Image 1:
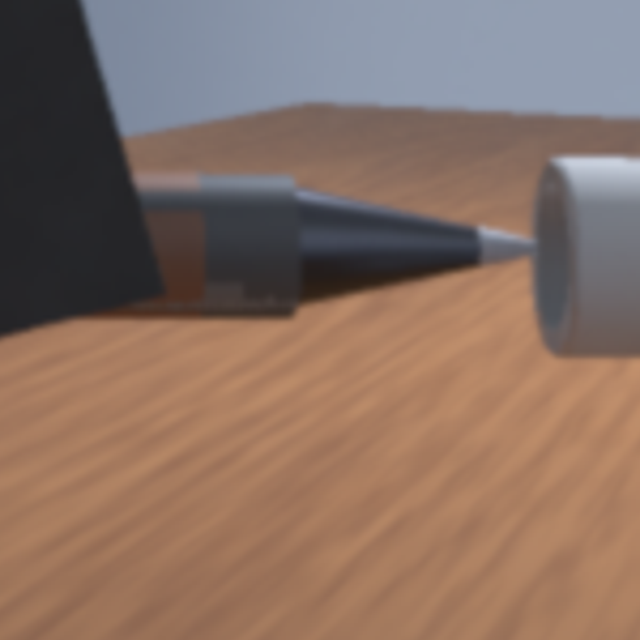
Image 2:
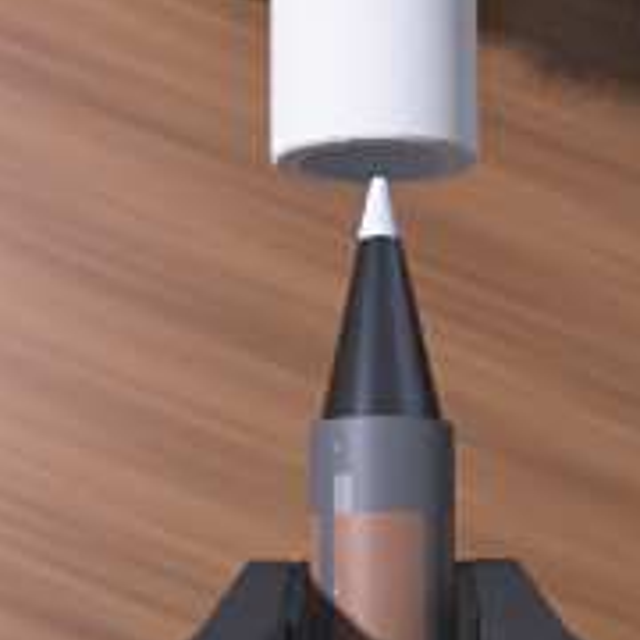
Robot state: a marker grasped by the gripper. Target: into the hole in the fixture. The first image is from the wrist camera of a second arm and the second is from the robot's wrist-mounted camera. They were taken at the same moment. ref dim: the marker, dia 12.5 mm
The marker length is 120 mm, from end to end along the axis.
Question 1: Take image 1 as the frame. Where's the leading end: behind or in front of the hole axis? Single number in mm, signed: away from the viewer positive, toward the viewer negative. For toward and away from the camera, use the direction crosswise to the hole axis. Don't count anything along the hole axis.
-0.6
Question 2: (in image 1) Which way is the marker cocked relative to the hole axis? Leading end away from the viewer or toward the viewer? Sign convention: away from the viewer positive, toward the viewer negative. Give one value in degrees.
0.0
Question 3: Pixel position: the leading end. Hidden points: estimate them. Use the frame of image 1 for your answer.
(536, 248)
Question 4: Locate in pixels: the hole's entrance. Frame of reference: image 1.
(551, 258)
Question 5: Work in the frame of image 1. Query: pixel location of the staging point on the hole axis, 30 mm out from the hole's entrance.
(208, 257)
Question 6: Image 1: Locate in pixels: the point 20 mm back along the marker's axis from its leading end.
(310, 247)
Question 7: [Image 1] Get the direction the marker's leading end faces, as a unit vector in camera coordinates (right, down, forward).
[0.93, -0.03, 0.38]
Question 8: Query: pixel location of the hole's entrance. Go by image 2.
(374, 164)
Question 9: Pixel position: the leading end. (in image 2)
(380, 178)
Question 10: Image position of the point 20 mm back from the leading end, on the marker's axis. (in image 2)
(381, 406)
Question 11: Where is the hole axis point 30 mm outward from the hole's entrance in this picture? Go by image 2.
(376, 506)
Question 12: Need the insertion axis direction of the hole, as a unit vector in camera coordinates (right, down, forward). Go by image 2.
[-0.01, -0.99, 0.13]
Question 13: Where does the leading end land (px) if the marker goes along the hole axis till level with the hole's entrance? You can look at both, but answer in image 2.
(379, 161)
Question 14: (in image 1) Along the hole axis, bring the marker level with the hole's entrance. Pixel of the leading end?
(553, 248)
